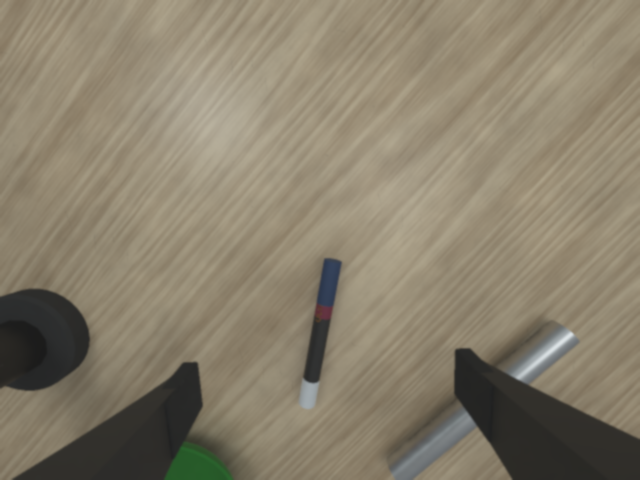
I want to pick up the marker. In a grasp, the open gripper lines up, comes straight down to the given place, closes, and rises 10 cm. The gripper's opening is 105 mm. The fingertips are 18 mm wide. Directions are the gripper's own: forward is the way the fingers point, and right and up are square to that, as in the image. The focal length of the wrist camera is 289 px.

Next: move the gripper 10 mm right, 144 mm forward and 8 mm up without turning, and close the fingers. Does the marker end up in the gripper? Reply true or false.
true

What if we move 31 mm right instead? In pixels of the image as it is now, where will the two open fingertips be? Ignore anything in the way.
[276, 379] and [528, 366]

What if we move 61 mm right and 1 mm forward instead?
[347, 375] and [596, 362]

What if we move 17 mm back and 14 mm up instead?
[177, 379] and [477, 363]

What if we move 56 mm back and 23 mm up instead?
[84, 452] and [580, 426]

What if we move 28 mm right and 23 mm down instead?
[271, 430] and [516, 417]

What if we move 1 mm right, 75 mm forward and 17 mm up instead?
[243, 288] and [401, 281]

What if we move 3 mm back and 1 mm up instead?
[198, 387] and [457, 374]
